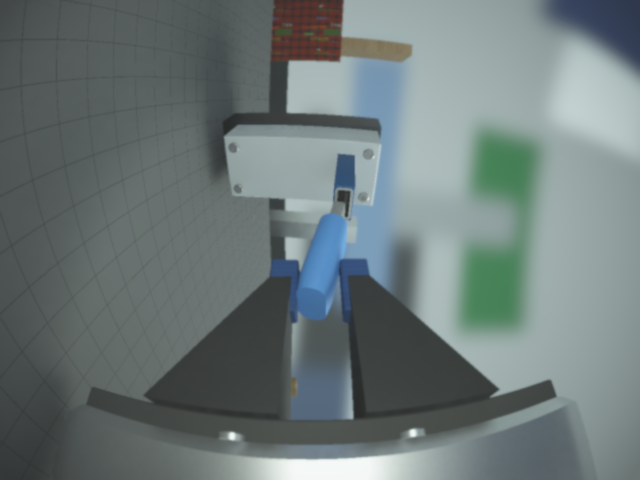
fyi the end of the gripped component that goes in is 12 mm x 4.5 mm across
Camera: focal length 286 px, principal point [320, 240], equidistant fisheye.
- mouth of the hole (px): [343, 204]
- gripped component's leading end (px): [339, 213]
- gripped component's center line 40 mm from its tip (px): [314, 294]
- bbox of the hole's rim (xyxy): [335, 189, 350, 217]
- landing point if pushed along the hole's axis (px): [339, 210]
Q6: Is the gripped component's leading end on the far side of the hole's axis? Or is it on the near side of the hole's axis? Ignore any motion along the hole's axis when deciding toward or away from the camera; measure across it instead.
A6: far side
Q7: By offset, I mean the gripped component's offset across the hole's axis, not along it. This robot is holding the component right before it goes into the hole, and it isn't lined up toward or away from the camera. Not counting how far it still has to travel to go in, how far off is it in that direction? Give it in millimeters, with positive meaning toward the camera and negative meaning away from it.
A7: -3.1 mm
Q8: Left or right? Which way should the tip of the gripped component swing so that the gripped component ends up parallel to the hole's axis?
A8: left
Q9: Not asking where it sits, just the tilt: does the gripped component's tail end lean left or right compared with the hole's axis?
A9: left
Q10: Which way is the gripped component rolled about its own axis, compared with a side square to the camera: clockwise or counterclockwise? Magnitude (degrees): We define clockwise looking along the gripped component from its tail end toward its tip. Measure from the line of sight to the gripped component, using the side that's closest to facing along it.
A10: counterclockwise, 11°
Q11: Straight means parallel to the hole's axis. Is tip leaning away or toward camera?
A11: toward
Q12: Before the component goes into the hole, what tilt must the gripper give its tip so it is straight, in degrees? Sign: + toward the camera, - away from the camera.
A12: -4°
